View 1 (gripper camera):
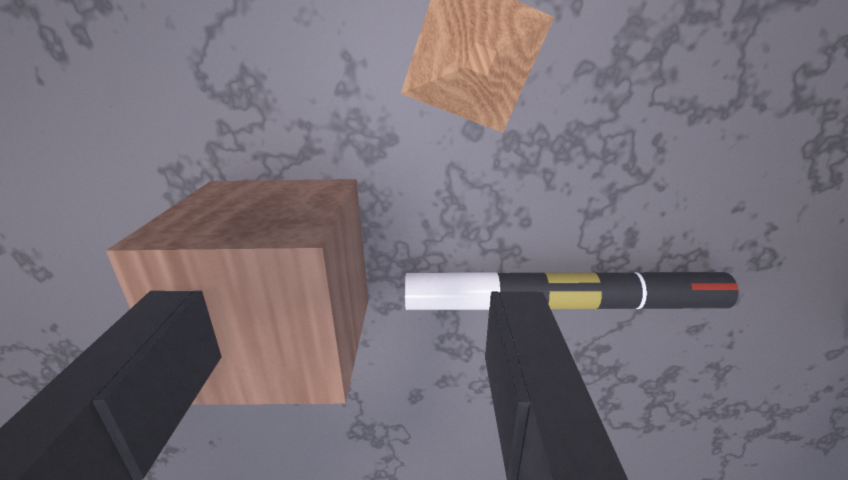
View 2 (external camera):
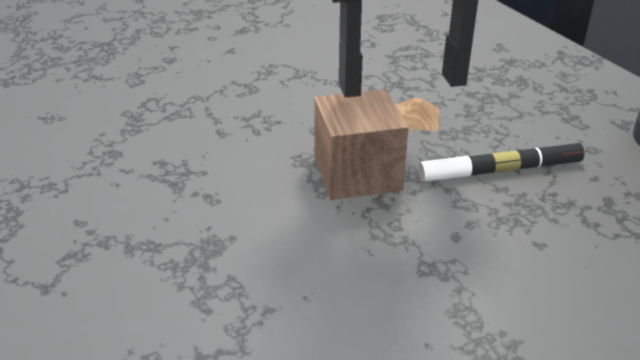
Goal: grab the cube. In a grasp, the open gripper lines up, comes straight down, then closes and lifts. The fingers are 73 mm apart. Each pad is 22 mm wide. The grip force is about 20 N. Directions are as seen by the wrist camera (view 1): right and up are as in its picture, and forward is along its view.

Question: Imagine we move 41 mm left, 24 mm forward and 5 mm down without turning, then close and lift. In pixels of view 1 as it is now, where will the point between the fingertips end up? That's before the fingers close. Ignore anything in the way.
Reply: [236, 323]

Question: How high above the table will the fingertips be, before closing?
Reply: 53 mm

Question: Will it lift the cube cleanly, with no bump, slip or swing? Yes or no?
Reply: Yes

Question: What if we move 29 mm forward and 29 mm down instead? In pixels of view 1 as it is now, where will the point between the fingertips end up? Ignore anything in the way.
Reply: [365, 391]

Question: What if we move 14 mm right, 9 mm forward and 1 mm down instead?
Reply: [405, 322]
